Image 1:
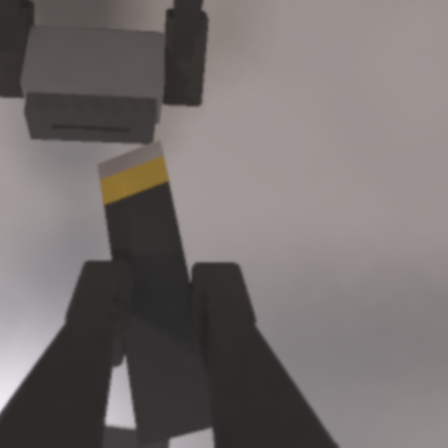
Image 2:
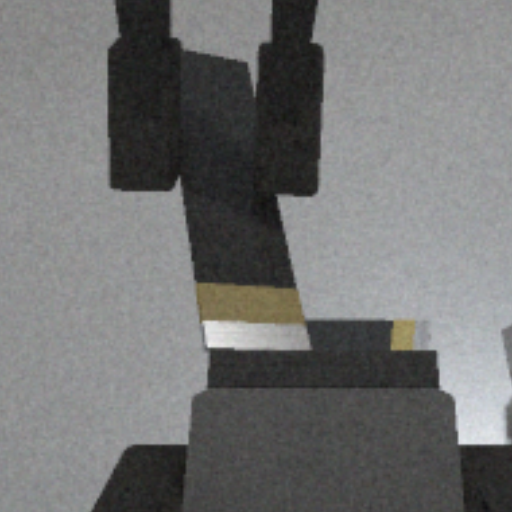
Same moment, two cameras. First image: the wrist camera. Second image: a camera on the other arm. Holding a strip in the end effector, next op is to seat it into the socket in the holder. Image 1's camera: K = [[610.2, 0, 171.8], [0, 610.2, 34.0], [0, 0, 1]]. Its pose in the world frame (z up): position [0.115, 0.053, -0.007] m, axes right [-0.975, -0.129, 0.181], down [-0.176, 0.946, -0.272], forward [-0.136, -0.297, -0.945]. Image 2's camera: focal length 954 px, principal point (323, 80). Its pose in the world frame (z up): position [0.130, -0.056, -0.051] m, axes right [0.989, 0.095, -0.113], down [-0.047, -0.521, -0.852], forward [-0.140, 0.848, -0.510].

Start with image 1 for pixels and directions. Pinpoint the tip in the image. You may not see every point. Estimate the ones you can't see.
(128, 153)
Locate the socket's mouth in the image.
(91, 128)
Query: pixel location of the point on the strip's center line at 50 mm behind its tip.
(171, 396)
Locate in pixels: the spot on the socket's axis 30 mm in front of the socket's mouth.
(78, 261)
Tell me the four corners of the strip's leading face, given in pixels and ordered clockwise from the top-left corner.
(97, 164), (159, 139), (161, 141), (99, 165)
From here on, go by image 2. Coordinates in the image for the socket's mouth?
(323, 372)
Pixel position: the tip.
(259, 351)
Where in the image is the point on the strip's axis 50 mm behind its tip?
(210, 82)
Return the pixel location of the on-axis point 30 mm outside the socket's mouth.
(323, 187)
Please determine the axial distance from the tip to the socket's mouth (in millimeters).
4.3 mm
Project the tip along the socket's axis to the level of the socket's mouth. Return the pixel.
(257, 380)
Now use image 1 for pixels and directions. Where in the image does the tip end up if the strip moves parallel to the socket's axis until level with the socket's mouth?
(129, 136)
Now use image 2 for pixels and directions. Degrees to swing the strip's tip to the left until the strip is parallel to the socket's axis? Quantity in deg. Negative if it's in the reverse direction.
12.2
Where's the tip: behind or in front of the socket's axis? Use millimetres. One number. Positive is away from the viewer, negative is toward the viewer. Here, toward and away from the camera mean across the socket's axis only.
3.2
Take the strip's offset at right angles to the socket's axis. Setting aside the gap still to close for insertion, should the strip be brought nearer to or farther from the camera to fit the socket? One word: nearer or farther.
nearer
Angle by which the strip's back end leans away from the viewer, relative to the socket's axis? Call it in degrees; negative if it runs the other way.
-0.2
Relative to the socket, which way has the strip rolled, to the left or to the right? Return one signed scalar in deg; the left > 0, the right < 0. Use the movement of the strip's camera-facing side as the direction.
-29.2
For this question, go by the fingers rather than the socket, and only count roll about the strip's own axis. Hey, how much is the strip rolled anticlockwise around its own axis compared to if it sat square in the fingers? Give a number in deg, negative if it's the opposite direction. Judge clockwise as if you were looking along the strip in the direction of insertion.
25.9
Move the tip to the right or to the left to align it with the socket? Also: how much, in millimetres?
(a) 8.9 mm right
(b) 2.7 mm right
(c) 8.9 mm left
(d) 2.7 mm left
a
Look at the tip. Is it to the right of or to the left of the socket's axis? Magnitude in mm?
left, 8.9 mm
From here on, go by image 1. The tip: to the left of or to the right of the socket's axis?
right
